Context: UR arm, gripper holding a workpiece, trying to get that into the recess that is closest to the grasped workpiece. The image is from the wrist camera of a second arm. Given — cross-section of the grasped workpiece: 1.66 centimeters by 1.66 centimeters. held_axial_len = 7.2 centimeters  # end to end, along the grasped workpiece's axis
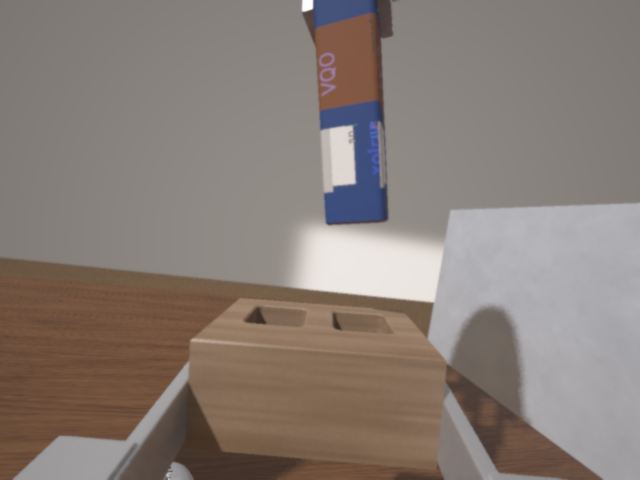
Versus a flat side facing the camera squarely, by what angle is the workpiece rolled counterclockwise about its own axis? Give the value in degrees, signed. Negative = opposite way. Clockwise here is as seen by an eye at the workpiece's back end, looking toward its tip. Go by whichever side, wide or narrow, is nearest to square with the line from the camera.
-9
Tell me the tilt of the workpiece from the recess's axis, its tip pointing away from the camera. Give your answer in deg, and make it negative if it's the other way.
+1
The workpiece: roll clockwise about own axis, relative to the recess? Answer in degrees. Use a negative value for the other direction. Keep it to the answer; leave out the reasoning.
+16
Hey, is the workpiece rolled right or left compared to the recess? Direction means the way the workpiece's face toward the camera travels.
Left
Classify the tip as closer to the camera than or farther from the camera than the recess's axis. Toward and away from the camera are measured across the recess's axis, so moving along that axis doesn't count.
Closer
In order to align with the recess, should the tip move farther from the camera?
Yes
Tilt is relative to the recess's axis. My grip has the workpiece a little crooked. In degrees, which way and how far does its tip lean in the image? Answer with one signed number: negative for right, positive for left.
-7°
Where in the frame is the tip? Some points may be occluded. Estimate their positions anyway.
(358, 223)
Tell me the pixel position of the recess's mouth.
(361, 321)
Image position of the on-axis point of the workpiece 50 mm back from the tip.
(350, 48)
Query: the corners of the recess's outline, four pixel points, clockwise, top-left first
(332, 310), (383, 314), (395, 334), (334, 329)
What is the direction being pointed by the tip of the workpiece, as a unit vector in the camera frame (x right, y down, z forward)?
[0.06, 1.00, 0.06]
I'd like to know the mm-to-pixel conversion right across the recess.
3.3
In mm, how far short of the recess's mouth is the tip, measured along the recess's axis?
30.1 mm
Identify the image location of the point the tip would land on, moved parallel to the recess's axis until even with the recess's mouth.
(350, 322)
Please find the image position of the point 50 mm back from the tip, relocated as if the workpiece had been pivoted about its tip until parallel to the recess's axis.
(372, 49)
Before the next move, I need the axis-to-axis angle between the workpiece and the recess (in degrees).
7 deg
